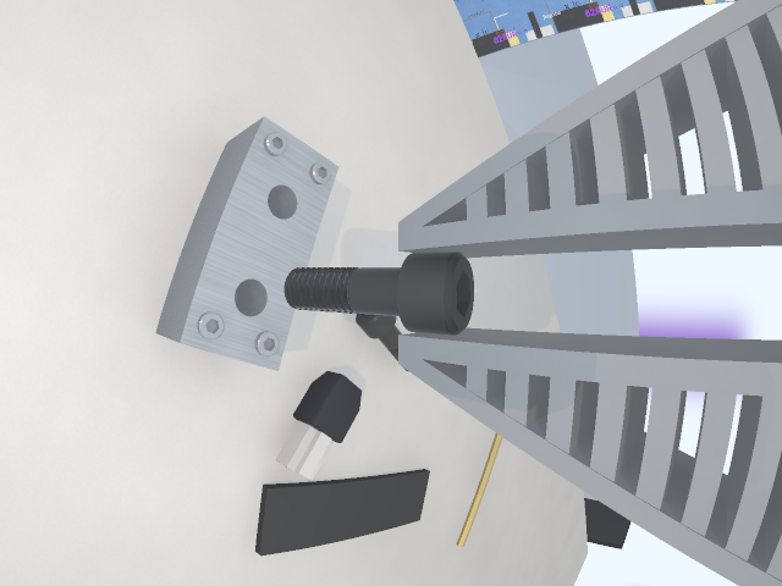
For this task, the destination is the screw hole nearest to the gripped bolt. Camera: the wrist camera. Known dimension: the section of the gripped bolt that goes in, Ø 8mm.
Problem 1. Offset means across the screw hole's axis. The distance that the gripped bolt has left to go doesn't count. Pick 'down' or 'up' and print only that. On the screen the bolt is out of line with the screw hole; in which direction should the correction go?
down
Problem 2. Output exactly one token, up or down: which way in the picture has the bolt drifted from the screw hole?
up
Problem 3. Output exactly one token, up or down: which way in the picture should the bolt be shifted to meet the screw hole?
down
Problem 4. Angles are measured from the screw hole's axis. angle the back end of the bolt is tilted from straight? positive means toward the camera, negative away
-14.1°
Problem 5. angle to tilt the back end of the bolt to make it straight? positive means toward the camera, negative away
+14.1°
